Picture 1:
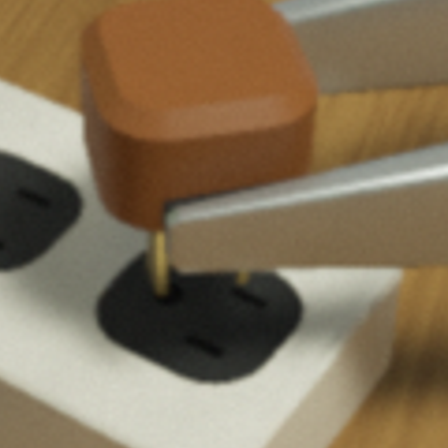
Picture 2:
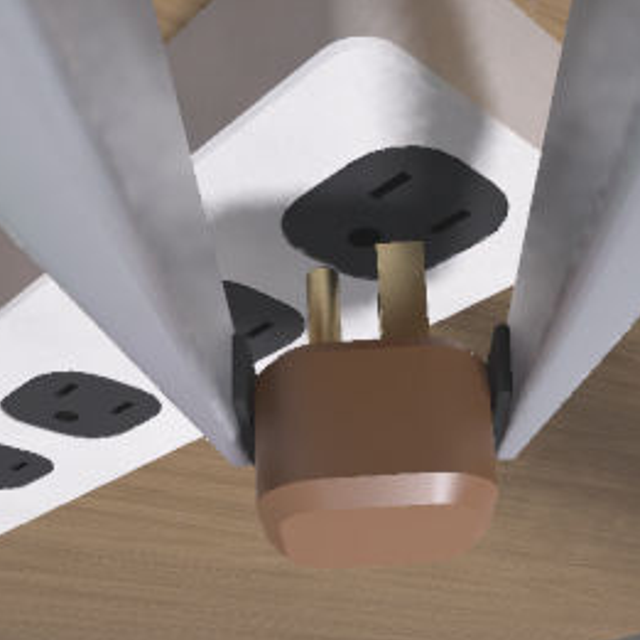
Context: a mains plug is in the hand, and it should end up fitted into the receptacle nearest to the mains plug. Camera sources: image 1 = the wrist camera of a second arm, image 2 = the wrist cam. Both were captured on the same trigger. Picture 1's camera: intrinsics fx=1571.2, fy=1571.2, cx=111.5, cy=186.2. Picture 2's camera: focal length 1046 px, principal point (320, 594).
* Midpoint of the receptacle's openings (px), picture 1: (199, 308)
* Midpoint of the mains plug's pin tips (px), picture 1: (189, 253)
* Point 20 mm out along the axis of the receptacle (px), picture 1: (200, 214)
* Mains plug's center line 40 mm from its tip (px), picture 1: (197, 48)
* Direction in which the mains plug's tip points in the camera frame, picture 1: [0.01, 0.74, 0.67]
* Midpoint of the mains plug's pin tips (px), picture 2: (363, 271)
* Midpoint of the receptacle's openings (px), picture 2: (393, 220)
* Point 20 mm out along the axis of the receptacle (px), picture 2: (399, 347)
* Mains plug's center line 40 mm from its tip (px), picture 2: (378, 537)
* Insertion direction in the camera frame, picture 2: [-0.02, -0.97, 0.24]
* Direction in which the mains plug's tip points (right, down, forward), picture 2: [-0.04, -0.96, 0.26]
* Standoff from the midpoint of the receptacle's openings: 7.7 mm
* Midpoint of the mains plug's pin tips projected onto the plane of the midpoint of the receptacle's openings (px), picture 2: (361, 224)
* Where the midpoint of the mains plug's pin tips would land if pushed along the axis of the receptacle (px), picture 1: (189, 288)
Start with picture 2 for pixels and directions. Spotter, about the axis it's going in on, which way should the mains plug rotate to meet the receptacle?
Counterclockwise
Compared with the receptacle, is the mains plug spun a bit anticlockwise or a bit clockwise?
clockwise
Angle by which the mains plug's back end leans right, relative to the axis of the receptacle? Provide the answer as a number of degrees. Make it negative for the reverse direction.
1.2
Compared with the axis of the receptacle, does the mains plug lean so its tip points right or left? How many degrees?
Left, 1.2°
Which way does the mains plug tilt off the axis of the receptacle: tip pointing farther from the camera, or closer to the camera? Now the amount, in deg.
Farther, 1.1°
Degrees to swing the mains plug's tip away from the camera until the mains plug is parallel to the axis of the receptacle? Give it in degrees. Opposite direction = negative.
-1.1
